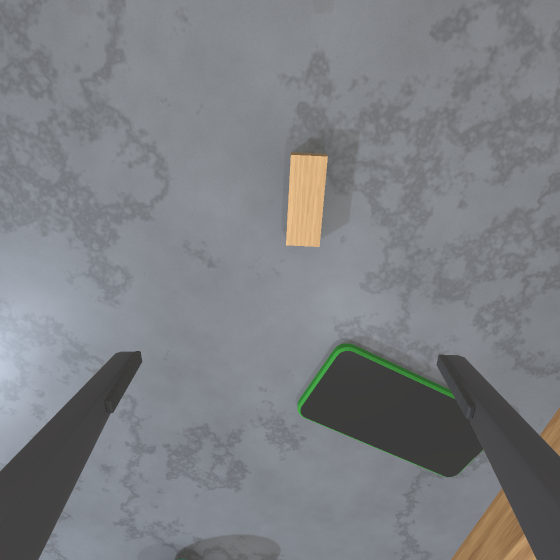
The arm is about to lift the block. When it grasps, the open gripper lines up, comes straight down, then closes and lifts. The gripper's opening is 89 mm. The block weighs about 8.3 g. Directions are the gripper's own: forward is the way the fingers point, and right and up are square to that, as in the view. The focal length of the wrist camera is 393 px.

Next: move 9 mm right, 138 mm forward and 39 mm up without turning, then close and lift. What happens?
It's held firmly, and lifts cleanly.

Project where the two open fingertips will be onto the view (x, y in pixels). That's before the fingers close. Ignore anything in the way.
[228, 161] and [381, 161]

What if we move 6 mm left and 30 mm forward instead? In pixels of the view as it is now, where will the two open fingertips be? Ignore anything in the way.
[153, 309] and [392, 311]

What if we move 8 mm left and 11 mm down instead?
[122, 385] and [405, 389]

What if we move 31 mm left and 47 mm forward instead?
[105, 288] and [320, 290]
